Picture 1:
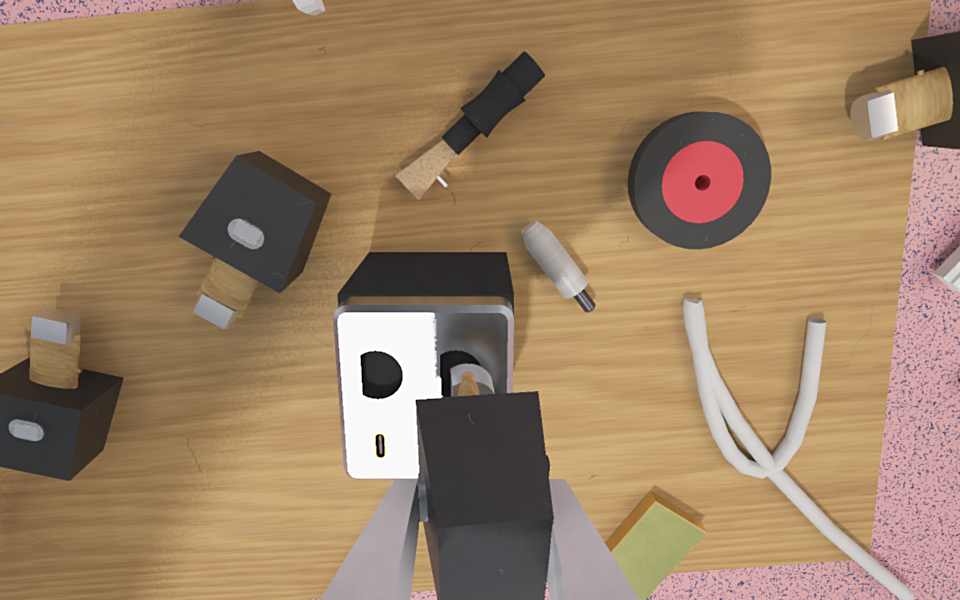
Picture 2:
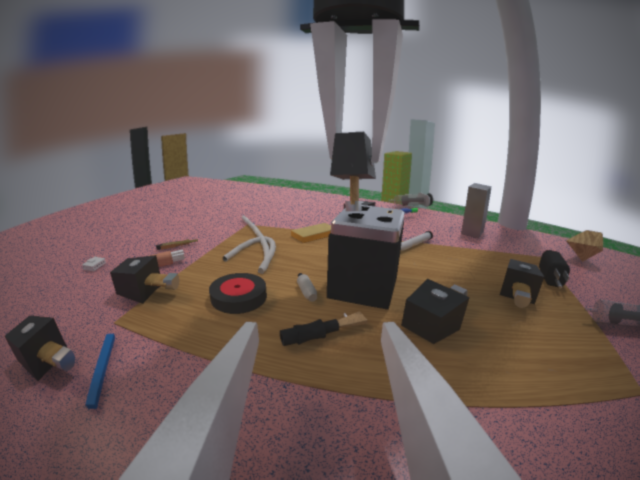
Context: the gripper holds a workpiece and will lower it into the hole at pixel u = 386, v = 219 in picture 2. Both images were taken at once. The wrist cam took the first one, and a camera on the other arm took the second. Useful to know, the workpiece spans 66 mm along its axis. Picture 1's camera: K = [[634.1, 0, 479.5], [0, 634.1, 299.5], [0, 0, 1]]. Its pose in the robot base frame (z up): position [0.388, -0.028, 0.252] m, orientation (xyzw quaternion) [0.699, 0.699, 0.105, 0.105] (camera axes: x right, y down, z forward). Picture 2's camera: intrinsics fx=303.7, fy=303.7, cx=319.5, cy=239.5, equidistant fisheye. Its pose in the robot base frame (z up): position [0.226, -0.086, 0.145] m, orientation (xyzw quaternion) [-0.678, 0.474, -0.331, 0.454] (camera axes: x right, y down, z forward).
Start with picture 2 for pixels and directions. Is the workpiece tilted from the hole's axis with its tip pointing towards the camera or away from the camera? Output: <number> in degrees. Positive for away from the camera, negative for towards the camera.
-15
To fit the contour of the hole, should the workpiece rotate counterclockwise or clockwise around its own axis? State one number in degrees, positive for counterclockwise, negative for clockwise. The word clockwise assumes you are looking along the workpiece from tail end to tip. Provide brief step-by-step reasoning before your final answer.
Across its tip, its midline runs from [347, 211] to [361, 211]
Matched to the hole, that would run from [347, 211] to [361, 211]
So it's rolled about 0°
Answer: 0
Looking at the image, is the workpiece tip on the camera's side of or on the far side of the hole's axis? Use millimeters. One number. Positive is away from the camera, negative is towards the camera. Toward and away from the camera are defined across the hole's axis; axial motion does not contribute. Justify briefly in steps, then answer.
Picture 2: tip at [354, 211], hole at [386, 219]
Picture 1: tip at [465, 383], hole at [376, 375]
Let g be the gap along the axis, d the offset away from picture 2's camera, and s the offset to the right in picture 2
s ≈ -27.4 mm
In picture 2 it looks 4.2 mm out along the axis: 0.96 g + 0.29 d + 0.02 s = 4.2
In picture 1 it looks -6.8 mm out along the axis: 0.43 g + 0.77 d + 0.46 s = -6.8
Solving: g = 3.2 mm, d = 5.7 mm
Answer: 5.7
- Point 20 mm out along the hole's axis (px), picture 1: [365, 404]
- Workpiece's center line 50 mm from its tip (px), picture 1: [485, 513]
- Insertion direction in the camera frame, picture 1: [0.00, -0.29, 0.96]
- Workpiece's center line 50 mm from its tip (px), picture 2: [354, 153]
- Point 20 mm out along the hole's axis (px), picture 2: [388, 196]
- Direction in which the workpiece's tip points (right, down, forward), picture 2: [0.01, 0.99, 0.10]
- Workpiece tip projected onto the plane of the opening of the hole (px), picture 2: [354, 214]
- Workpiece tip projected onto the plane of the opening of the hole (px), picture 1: [465, 379]
